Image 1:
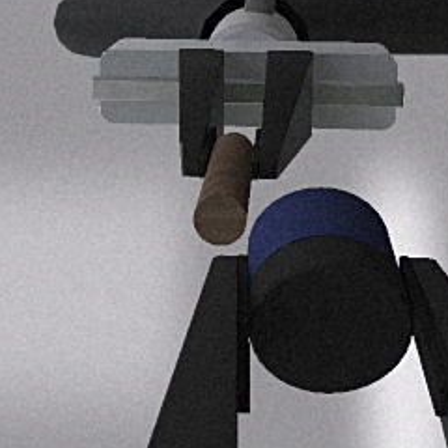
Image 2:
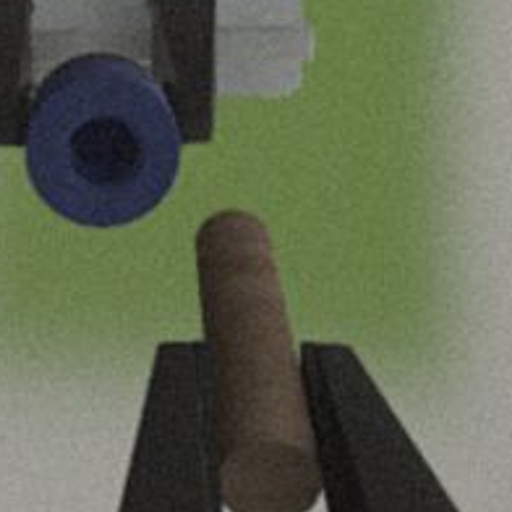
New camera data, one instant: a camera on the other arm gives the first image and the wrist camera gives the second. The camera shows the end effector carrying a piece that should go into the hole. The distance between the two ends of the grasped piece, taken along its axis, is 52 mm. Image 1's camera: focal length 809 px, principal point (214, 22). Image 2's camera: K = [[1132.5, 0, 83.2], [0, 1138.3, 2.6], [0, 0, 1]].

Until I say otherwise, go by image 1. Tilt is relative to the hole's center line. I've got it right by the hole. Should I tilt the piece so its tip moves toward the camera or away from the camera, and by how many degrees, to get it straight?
Tip away from the camera, 13°

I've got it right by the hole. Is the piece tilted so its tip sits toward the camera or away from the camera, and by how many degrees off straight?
Tip toward the camera, 13°

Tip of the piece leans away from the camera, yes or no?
No

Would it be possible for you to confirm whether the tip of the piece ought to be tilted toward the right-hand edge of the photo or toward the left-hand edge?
It ought to be tilted toward the right-hand edge.

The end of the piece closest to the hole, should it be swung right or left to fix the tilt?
It should be swung right.

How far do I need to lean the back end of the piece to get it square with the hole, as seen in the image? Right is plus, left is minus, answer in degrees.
-2°

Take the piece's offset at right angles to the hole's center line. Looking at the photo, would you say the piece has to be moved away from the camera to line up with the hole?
No

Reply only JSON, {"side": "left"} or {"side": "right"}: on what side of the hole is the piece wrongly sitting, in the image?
{"side": "left"}

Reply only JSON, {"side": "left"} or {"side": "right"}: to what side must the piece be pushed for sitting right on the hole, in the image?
{"side": "right"}
